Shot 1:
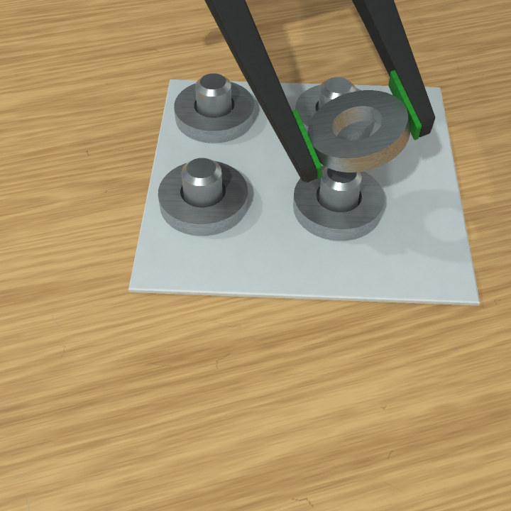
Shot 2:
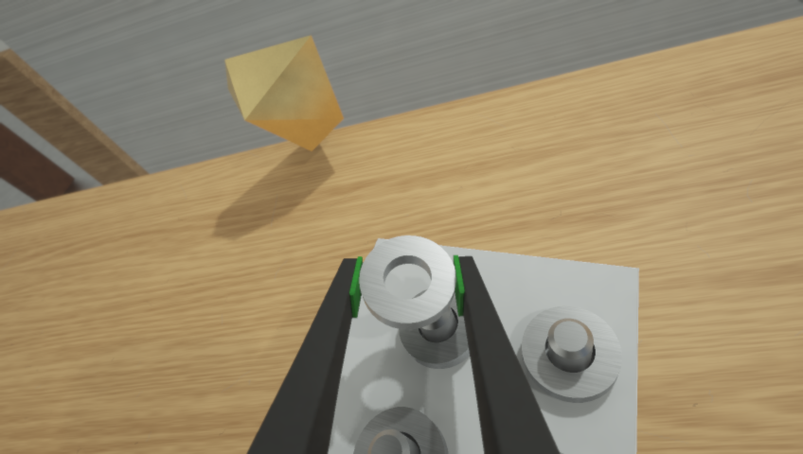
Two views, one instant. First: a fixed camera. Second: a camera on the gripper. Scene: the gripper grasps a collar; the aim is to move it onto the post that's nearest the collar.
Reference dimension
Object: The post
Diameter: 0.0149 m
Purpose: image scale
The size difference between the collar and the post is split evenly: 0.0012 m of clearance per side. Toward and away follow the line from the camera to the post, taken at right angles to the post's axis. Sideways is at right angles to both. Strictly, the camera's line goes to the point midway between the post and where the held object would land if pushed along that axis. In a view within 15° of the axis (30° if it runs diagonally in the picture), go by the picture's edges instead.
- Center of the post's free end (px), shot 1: [341, 172]
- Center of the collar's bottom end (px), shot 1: [360, 137]
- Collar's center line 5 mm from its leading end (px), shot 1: [357, 126]
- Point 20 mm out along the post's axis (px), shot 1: [347, 130]
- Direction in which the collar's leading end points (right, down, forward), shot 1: [0.27, 0.62, 0.73]
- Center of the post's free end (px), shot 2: [430, 310]
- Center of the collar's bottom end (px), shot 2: [408, 284]
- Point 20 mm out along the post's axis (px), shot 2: [417, 285]
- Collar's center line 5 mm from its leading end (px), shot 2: [407, 278]
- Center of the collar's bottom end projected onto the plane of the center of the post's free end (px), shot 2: [420, 306]
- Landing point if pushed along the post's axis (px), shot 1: [354, 174]
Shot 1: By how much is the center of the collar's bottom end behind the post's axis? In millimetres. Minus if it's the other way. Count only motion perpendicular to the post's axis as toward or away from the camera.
-0.3
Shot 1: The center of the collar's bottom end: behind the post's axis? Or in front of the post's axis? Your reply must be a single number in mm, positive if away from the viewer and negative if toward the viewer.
-0.3
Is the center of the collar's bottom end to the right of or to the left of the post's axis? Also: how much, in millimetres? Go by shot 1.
4.8 mm right
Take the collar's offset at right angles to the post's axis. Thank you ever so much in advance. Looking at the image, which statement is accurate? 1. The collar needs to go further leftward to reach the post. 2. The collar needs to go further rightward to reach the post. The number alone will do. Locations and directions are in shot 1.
1
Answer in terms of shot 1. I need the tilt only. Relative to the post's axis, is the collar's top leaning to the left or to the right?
Left
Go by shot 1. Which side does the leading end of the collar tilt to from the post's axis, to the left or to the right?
Right
